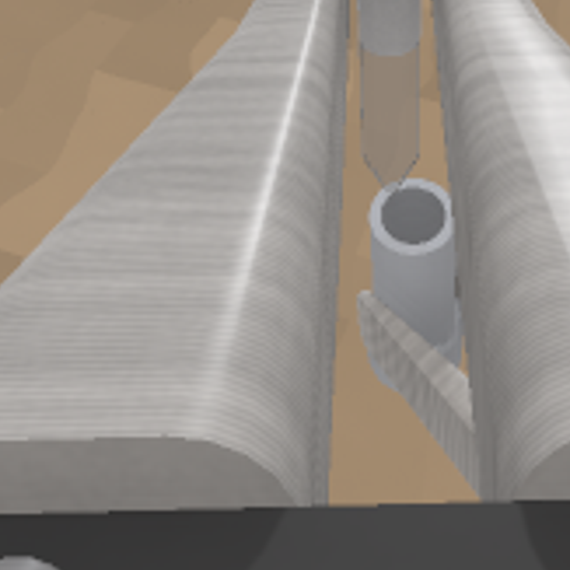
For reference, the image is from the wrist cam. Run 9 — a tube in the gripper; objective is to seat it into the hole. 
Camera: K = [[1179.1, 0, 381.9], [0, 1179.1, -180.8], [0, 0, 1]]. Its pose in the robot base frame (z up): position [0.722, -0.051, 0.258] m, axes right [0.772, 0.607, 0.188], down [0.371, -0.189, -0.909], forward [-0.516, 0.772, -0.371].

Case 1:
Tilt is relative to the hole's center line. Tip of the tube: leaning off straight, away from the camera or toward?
Toward
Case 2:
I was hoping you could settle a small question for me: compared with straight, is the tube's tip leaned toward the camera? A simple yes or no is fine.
Yes
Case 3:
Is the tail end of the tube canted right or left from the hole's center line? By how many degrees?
Right, 0.7°
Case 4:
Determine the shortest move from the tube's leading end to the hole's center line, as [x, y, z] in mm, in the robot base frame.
[1.7, 2.8, 1.0]
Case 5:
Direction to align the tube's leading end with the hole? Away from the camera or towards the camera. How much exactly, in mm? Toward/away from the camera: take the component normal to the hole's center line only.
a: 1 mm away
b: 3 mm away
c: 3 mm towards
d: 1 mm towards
a
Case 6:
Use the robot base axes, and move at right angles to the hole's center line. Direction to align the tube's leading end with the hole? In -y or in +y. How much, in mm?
+y, 3 mm
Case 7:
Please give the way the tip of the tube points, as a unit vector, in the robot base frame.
[0.06, 0.24, -0.97]
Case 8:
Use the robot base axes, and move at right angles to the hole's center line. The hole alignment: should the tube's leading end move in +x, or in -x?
+x
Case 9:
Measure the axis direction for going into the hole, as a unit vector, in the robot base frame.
[0.00, 0.33, -0.94]
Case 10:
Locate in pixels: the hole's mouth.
(413, 215)
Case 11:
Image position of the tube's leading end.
(391, 187)
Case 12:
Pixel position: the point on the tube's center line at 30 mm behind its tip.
(389, 31)
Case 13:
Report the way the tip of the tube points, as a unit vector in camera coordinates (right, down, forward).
[0.01, 0.86, 0.51]
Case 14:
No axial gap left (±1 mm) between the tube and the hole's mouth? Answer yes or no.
No
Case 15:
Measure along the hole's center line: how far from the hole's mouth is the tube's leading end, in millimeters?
9 mm
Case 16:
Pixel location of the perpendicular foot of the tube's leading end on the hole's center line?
(412, 180)
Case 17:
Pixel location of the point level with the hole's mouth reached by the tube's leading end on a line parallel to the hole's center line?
(392, 222)
